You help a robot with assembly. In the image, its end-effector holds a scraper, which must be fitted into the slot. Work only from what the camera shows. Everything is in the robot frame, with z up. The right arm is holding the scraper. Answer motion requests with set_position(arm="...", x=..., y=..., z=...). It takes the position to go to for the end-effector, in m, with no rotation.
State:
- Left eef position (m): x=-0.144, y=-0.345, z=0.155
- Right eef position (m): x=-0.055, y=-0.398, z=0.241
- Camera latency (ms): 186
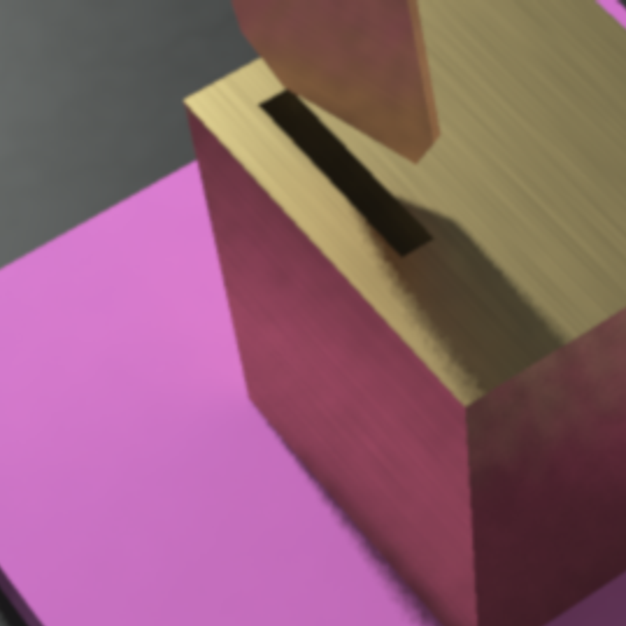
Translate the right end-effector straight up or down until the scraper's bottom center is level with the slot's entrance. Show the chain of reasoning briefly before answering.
Now at x=-0.055, y=-0.398, z=0.241
Move by x=0.000, y=0.000, z=-0.004
x: -0.055 + 0.000 = -0.055
y: -0.398 + 0.000 = -0.398
z: 0.241 - 0.004 = 0.237
Answer: set_position(arm="right", x=-0.055, y=-0.398, z=0.237)
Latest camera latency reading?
186 ms
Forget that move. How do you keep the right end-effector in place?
set_position(arm="right", x=-0.055, y=-0.398, z=0.241)
